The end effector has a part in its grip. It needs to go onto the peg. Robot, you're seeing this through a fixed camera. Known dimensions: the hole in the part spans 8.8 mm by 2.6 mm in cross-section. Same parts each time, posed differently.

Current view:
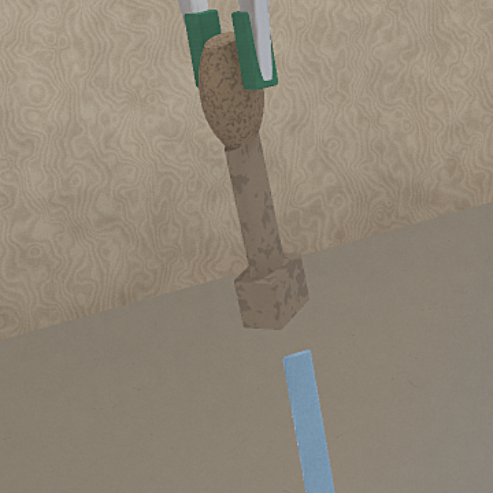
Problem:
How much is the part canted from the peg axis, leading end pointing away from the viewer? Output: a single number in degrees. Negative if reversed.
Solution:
10
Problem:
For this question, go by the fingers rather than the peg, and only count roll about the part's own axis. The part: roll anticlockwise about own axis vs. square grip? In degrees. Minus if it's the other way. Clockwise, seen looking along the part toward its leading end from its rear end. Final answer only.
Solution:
26
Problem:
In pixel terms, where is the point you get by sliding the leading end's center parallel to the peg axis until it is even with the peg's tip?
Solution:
[284, 358]

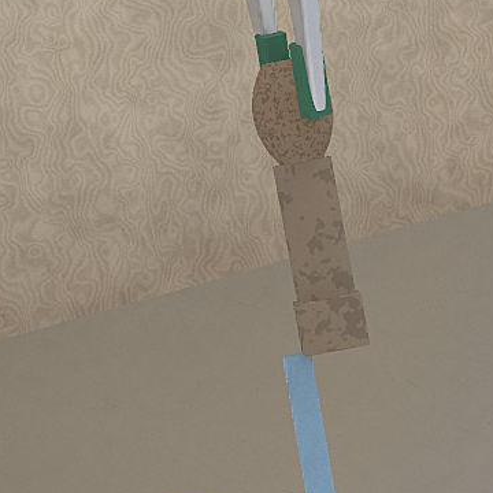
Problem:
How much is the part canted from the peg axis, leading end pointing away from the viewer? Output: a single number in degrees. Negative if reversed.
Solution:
-10
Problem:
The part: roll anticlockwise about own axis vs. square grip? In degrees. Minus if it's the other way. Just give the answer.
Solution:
-20
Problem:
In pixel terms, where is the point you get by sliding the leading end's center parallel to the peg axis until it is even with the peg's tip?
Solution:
[336, 352]

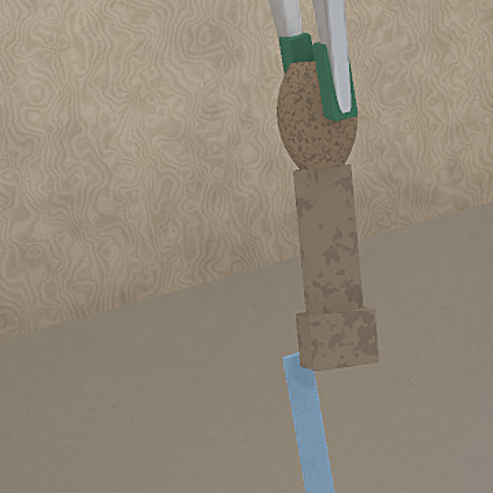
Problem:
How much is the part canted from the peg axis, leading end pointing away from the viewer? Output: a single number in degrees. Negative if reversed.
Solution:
-10
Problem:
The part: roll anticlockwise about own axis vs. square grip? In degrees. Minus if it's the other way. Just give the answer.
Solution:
-3
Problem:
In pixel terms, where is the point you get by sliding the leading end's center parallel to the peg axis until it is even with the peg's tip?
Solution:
[341, 376]

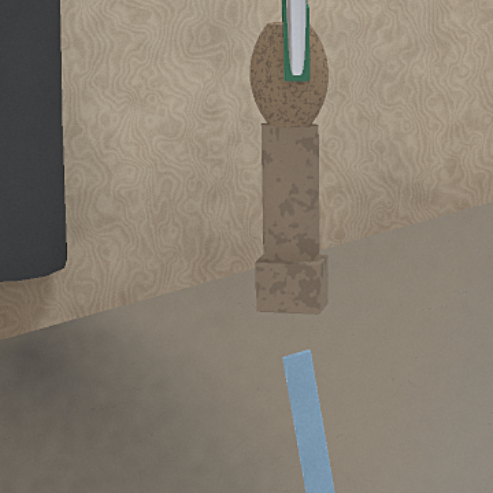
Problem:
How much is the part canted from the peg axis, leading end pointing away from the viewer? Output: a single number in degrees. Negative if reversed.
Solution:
-1
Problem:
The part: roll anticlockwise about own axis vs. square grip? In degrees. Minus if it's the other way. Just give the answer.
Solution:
-14
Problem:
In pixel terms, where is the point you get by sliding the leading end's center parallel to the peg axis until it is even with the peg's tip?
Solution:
[298, 341]

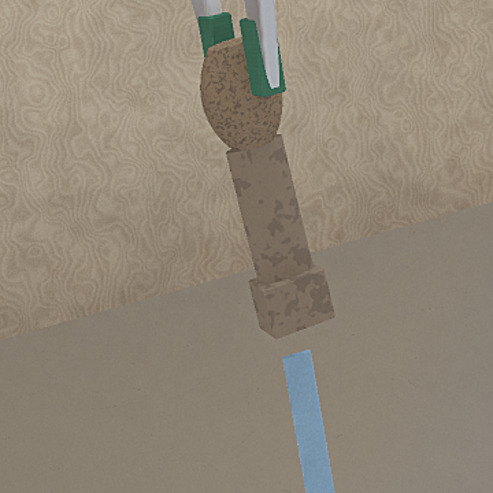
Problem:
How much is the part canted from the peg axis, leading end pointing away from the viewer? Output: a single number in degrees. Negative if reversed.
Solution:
5
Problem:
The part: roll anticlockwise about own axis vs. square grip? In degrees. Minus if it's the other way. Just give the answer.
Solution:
-10
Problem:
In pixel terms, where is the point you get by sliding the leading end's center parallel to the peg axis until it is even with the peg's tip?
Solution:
[304, 359]

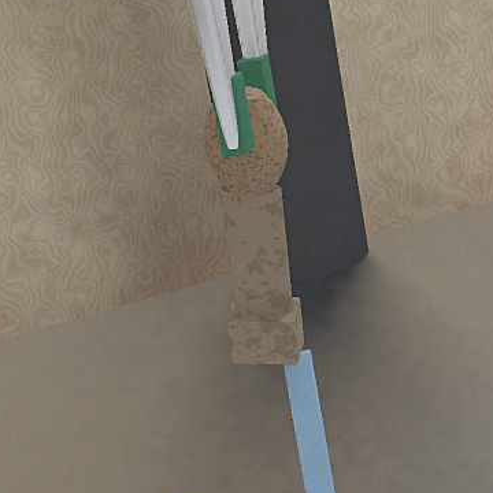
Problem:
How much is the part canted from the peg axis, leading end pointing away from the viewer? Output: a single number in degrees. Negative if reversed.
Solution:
17
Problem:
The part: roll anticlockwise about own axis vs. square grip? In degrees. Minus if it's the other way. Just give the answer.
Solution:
7
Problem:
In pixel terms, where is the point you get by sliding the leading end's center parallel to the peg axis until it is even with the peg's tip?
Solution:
[270, 361]

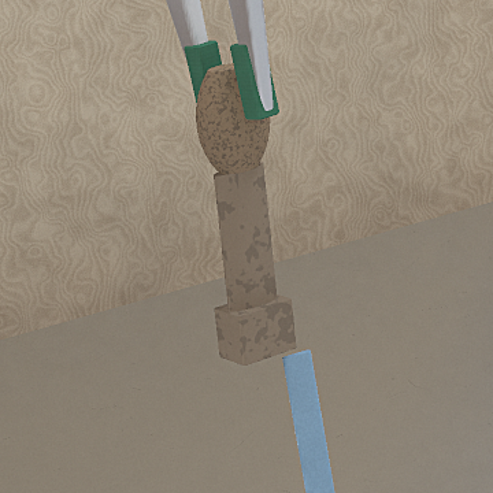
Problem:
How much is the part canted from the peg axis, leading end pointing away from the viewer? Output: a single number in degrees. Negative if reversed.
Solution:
2
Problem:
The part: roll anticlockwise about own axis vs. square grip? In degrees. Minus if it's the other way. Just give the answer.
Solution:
1
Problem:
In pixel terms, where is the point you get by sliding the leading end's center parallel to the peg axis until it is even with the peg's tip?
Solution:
[260, 364]

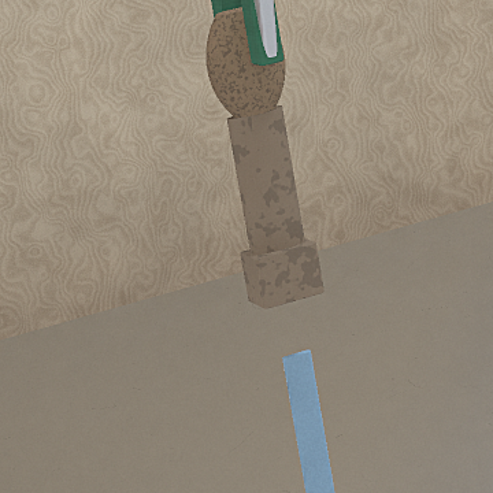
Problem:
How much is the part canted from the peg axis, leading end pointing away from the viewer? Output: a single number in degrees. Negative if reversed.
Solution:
0
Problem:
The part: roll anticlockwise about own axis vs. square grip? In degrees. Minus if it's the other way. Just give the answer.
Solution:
0
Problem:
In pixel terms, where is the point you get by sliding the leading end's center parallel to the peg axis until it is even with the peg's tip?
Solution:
[296, 354]
